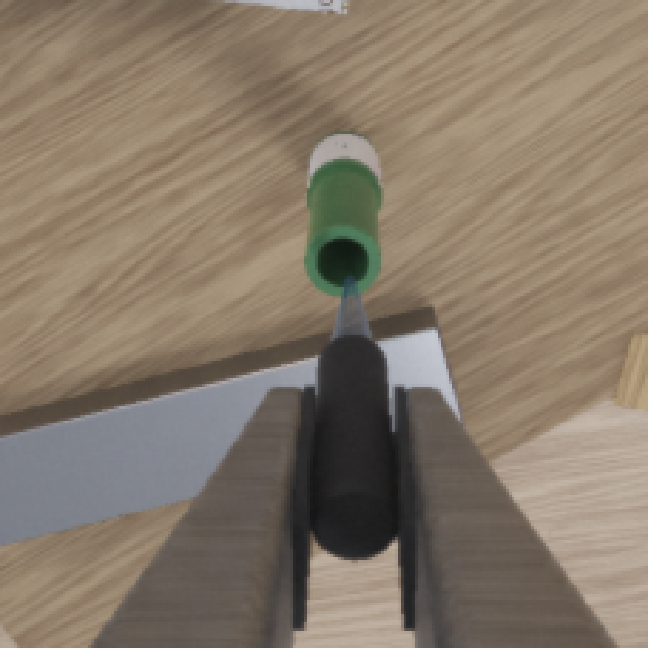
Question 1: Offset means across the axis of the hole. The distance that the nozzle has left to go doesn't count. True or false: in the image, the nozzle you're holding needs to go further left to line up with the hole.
True
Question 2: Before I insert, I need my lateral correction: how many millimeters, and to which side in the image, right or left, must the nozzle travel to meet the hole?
1.8 mm, left
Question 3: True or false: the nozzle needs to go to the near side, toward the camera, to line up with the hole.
True
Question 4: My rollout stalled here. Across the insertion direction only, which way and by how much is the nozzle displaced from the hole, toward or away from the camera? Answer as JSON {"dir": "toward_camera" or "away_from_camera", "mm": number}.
{"dir": "away_from_camera", "mm": 2.3}
